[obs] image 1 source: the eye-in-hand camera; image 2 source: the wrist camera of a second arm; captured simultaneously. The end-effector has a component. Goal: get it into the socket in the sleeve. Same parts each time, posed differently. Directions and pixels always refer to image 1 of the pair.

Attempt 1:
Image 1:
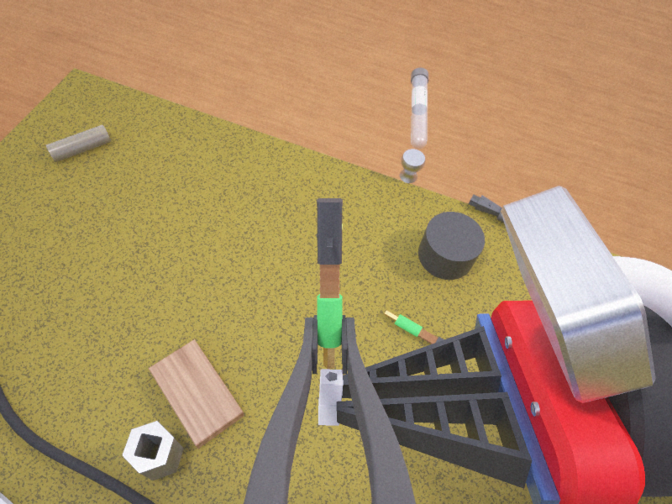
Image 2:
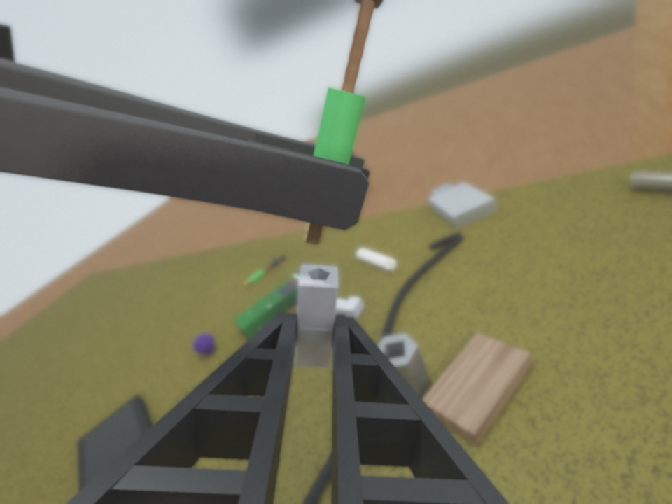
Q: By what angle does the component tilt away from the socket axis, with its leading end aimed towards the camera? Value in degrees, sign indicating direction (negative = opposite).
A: 9
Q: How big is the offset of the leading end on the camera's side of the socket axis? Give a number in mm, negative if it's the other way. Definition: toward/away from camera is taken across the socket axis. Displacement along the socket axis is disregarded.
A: 1.9
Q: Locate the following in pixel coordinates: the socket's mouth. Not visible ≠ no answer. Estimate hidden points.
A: (331, 376)
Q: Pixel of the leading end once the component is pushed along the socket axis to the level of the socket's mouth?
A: (328, 380)

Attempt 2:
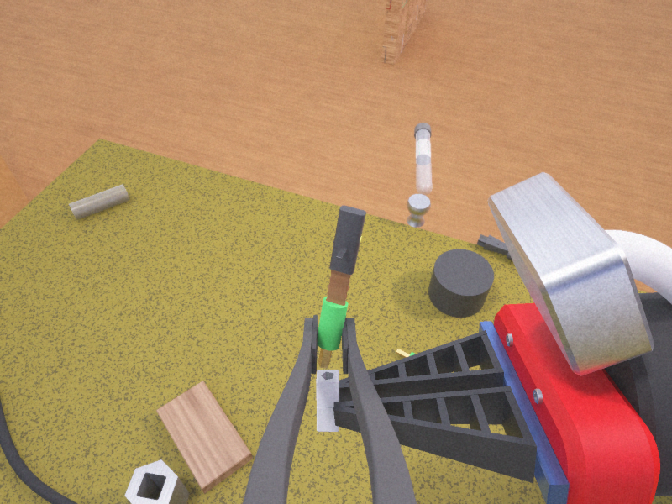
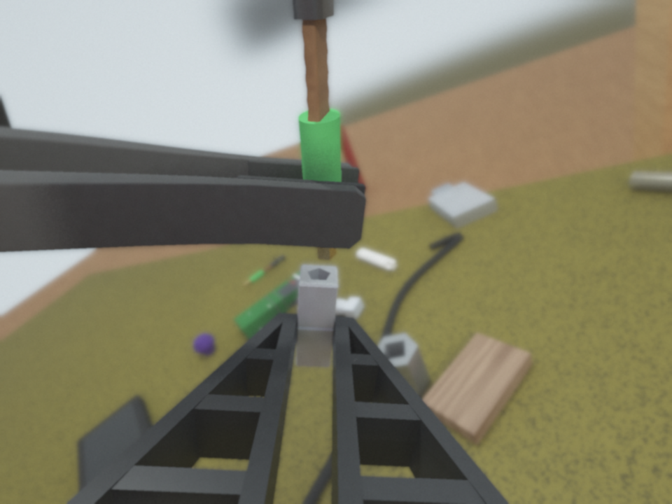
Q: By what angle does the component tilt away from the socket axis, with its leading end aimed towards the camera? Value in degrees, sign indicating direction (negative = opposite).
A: -6
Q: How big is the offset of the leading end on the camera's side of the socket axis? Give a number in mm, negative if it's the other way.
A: -1.3
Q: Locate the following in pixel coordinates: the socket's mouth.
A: (327, 375)
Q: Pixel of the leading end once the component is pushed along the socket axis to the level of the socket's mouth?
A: (323, 373)

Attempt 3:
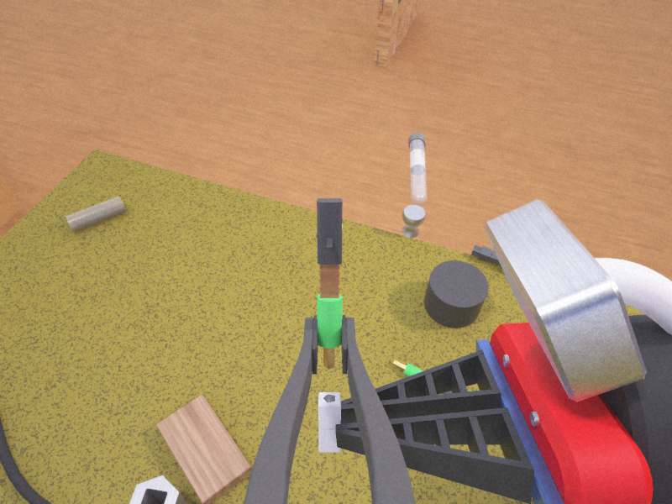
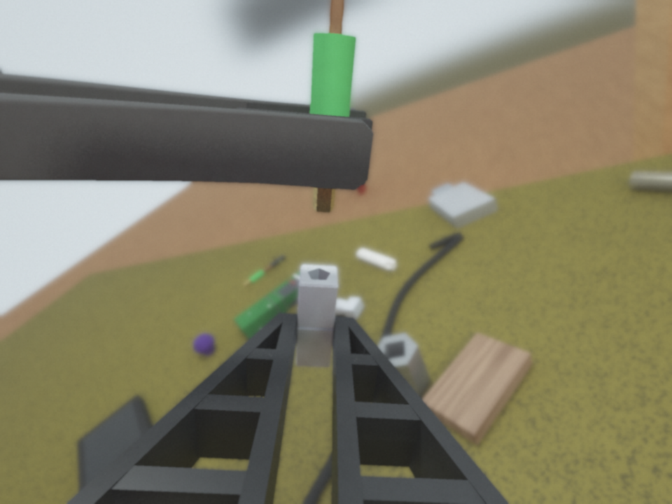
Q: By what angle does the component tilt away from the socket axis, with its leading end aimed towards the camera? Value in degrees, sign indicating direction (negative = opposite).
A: 0
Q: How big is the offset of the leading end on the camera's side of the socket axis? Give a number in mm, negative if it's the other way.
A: 0.0
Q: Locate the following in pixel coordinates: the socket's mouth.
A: (329, 398)
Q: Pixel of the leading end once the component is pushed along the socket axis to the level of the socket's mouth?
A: (329, 398)
